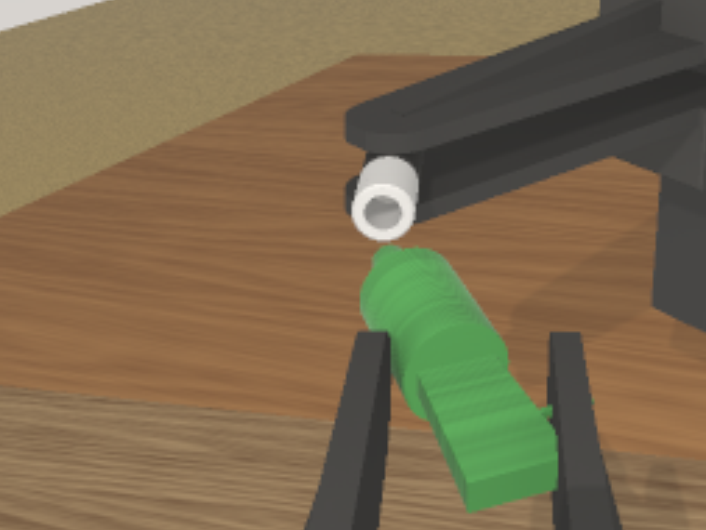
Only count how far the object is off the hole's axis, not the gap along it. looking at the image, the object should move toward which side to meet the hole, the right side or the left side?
the left side

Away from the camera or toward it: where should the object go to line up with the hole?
Toward it

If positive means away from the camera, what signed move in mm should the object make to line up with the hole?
-1 mm

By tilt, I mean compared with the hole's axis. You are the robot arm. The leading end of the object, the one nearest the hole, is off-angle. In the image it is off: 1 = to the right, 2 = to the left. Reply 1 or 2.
2
